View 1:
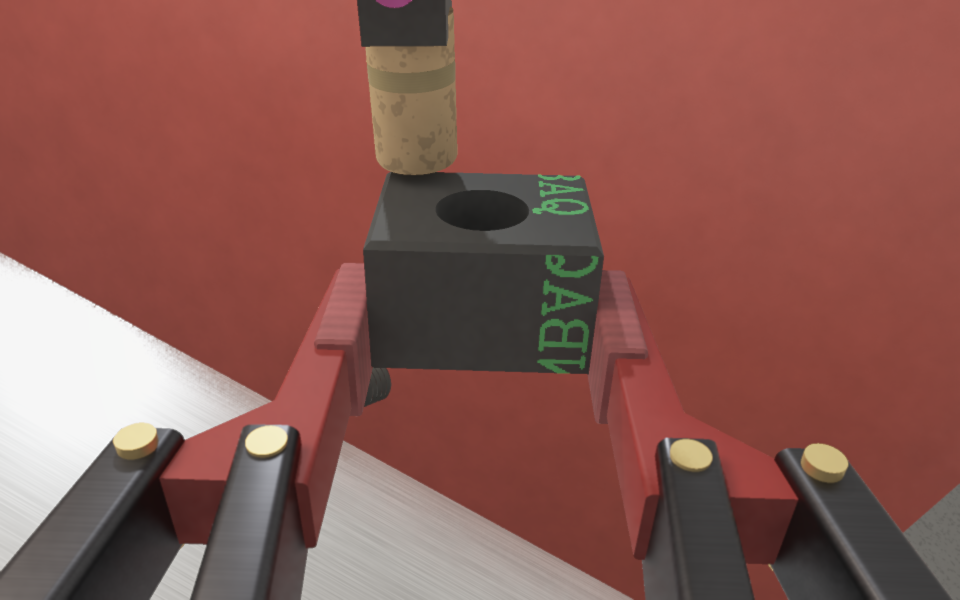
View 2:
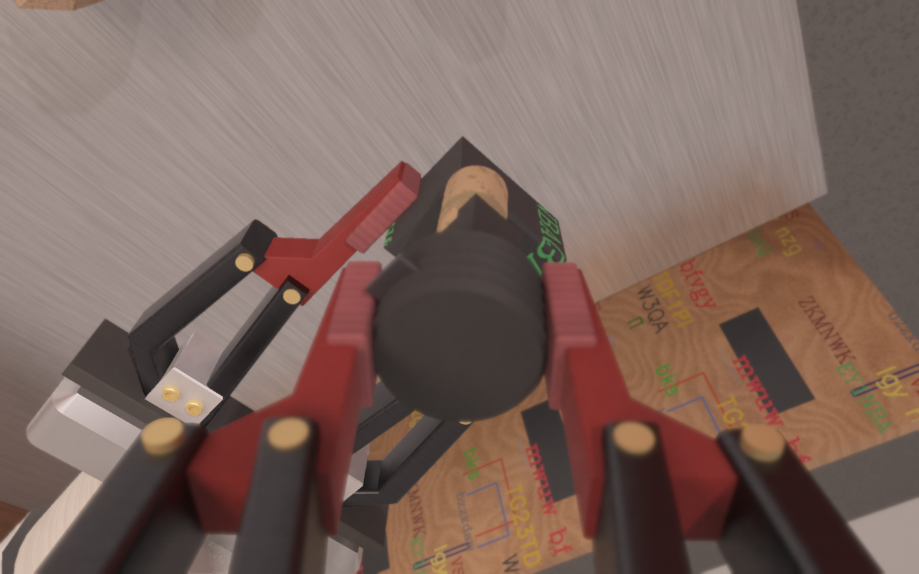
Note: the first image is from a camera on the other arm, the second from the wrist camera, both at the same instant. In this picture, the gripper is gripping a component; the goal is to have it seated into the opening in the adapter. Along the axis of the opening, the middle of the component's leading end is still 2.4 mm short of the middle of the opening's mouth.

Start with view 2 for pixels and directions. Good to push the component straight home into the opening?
Not yet. Swing the component's back end 2.8° to the right, pivoting on its tip. Shift the component 1.4 mm to the left and 18.6 mm further from the camera. Then guide it straight in.
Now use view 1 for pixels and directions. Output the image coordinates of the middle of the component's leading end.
(417, 158)
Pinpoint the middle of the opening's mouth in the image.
(482, 209)
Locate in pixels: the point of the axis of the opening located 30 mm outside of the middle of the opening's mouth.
(487, 7)
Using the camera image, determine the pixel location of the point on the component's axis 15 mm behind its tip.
(411, 71)
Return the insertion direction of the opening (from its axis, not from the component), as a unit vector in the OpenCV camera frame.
[-0.01, 0.84, 0.54]
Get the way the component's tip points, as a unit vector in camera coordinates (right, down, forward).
[0.02, 0.82, 0.57]
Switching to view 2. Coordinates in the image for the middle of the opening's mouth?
(469, 259)
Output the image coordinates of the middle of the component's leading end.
(476, 193)
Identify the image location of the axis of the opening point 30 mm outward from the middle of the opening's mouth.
(468, 333)
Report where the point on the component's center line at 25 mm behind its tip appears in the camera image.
(470, 249)
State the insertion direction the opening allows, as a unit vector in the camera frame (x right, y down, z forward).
[0.03, -0.54, 0.84]
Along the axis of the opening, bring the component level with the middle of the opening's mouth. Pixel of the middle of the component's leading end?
(476, 189)
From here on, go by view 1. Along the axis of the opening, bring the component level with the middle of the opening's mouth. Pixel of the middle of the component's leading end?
(417, 170)
